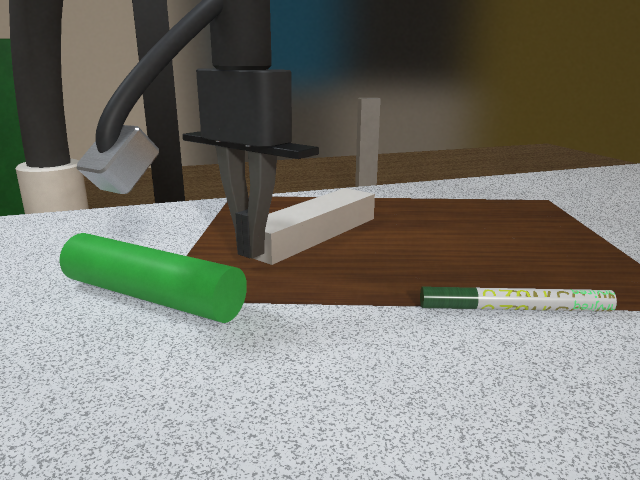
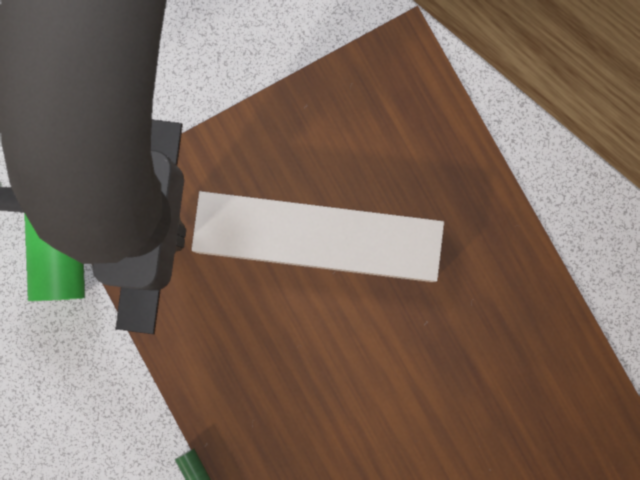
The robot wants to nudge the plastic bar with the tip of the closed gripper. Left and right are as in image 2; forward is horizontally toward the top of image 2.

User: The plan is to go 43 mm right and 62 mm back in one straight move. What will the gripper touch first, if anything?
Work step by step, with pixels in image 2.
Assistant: Path of the gripper's tip: (172, 236) to (231, 323)
Height above the table: 14 mm to 14 mm
After 12 mm, a finger hits the plastic bar at (193, 241).
Answer: The plastic bar
